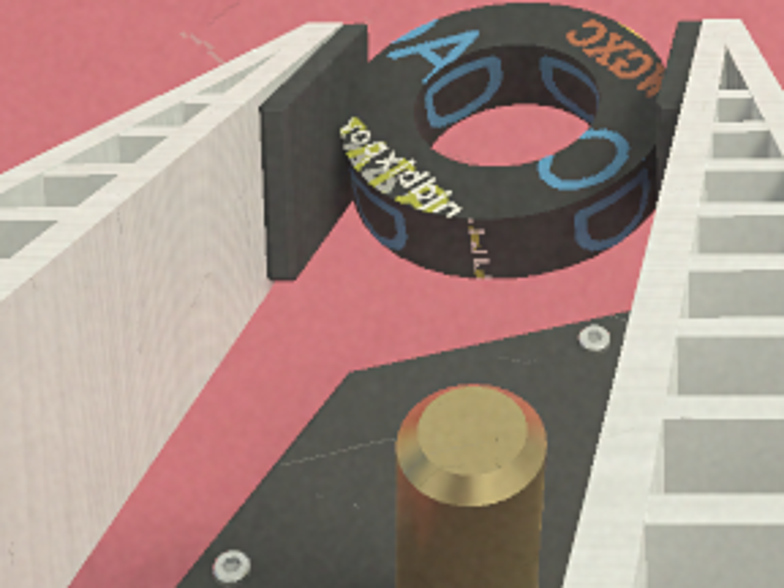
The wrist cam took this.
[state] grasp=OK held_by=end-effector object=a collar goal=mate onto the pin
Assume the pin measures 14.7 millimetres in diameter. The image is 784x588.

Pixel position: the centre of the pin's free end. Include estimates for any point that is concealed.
(472, 430)
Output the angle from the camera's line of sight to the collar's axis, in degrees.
48.5°
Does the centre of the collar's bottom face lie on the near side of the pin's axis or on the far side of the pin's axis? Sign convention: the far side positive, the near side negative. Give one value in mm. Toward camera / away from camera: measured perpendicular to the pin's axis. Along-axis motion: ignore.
-3
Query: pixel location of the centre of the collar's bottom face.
(514, 164)
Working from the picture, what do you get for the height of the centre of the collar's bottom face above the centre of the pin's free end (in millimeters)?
39 mm
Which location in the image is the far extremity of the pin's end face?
(474, 386)
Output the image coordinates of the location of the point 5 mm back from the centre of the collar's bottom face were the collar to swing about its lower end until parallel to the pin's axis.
(516, 121)
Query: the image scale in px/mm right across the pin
10.3
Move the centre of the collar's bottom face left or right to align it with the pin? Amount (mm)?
left, 3 mm
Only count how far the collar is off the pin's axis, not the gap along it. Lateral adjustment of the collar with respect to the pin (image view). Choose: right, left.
Left
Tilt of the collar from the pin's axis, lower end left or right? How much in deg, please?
right, 7.1°
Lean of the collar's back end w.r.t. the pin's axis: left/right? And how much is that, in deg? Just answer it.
left, 7.1°
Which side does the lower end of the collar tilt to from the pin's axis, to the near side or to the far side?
near side
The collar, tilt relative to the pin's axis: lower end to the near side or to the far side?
near side
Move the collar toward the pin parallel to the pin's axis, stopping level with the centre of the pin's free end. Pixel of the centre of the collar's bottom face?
(500, 457)
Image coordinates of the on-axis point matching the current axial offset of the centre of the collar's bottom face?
(482, 137)
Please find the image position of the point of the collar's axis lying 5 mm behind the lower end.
(508, 119)
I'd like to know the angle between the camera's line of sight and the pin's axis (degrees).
39.0°
